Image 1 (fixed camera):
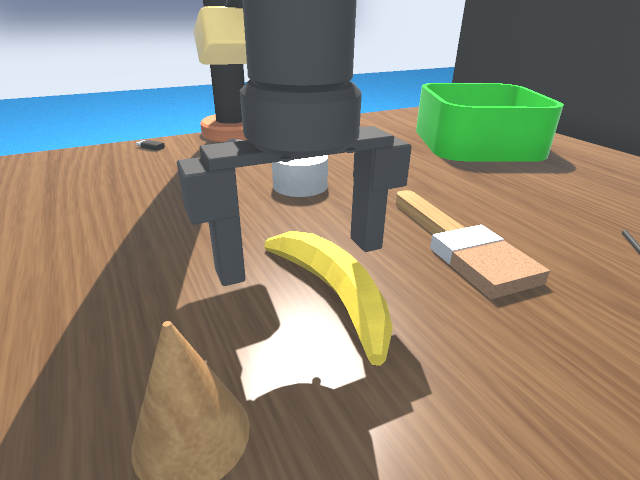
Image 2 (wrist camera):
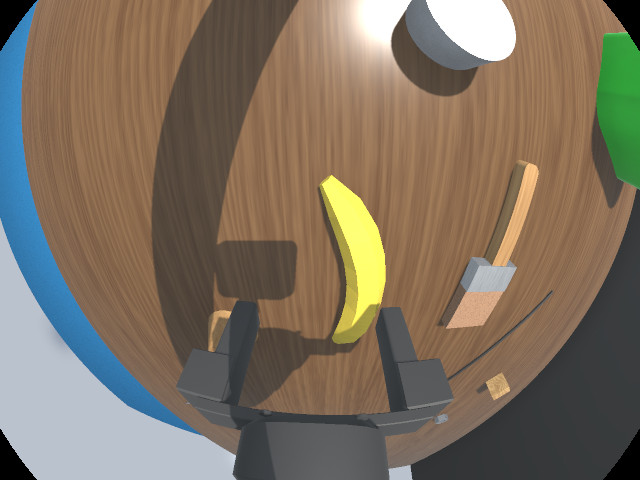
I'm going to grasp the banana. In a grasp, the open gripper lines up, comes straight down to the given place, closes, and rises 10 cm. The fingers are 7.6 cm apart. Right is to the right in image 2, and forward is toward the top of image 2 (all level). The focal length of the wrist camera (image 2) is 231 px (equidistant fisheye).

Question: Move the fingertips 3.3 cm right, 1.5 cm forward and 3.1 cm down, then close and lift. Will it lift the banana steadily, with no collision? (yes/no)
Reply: yes

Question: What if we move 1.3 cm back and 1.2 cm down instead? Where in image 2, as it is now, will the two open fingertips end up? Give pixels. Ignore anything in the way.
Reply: [265, 315] and [372, 319]

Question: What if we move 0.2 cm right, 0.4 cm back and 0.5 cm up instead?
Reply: [260, 323] and [381, 328]
